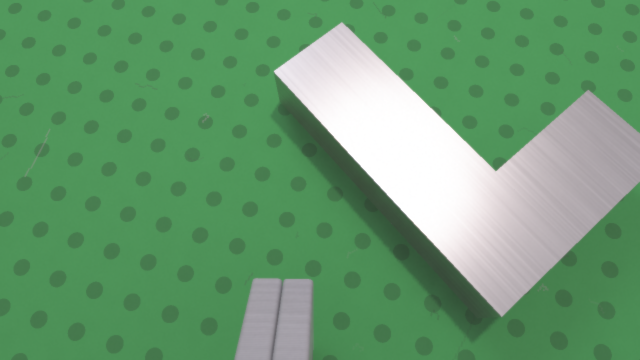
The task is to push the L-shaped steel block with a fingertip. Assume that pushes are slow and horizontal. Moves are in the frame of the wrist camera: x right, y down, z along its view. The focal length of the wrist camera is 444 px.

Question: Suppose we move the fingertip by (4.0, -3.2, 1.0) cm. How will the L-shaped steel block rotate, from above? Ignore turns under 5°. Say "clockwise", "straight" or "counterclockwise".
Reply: straight

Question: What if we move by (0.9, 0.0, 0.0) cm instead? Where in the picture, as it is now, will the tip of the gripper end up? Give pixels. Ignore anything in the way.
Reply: (323, 310)
